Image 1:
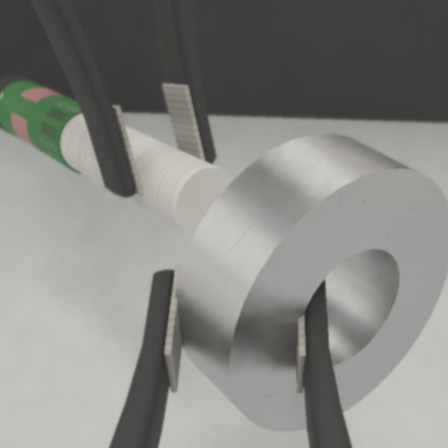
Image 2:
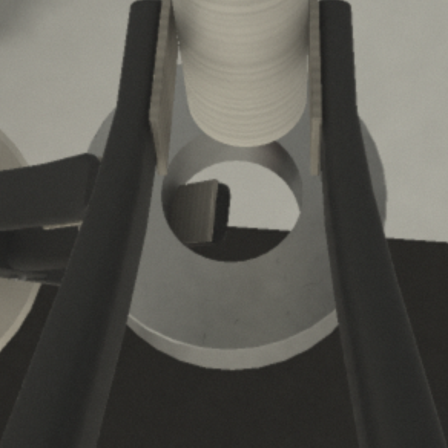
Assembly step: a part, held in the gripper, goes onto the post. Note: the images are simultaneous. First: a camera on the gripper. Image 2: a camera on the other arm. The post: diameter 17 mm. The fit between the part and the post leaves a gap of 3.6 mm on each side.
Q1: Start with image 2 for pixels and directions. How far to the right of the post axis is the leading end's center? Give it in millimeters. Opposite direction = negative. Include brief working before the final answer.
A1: Leading end at [232, 192], post at [247, 94]
Gap along the axis ≈ 34.4 mm
Pushed straight on, it lands at [221, 87]
Its miss has a component of 24.8 px to the left
Scale that way ≈ 6.99 px/mm
Offset = 24.8 / 6.99 = 3.5 mm
=> -3.5
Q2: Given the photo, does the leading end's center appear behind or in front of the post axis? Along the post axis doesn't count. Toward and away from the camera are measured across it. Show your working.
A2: Image 2: leading end at [232, 192], post at [247, 94]
Image 1: leading end at [291, 267], post at [208, 204]
Let g be the gap along the axis, d the offset away from image 2's camera, and s the offset to the right in image 2
s ≈ -3.6 mm
In image 2 it looks 16.6 mm out along the axis: 0.52 g - 0.85 d - 0.02 s = 16.6
In image 1 it looks 19.6 mm out along the axis: 0.61 g + 0.47 d + 0.63 s = 19.6
Solving: g = 34.5 mm, d = 1.7 mm
=> Behind
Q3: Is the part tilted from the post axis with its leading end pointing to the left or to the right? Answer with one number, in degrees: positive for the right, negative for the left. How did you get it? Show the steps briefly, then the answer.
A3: Leading end at [232, 192]
10 mm back along its center line: [234, 210]
If it were straight, that would be at [234, 217]
The difference has a component of 0.0 px to the left
At about 5.59 px/mm, that's 0.0 / 5.59 = 0.0 mm
Its rear end leans asin(0.0 / 10) = 0° that way
=> 0
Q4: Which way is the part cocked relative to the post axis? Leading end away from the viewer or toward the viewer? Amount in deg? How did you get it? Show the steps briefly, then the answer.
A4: Leading end at [232, 192]
10 mm back along its center line: [234, 210]
If it were straight, that would be at [234, 217]
The difference has a component of 6.4 px away from the viewer
At about 5.11 px/mm, that's 6.4 / 5.11 = 1.3 mm
Its rear end leans asin(1.3 / 10) = 7° that way, so its leading end points toward the viewer
=> Toward, 7°
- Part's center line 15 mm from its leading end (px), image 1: [343, 304]
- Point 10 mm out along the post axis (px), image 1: [233, 217]
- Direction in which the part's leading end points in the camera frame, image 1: [-0.61, -0.50, 0.62]
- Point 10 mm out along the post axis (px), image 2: [249, 128]
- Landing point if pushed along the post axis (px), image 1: [195, 214]
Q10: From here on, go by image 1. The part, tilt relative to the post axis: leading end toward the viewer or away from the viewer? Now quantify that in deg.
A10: Toward, 4°
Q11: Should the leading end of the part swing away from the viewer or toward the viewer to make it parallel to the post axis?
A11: Away
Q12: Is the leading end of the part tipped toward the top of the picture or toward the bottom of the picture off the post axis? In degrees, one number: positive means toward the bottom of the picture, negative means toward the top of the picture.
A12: -6
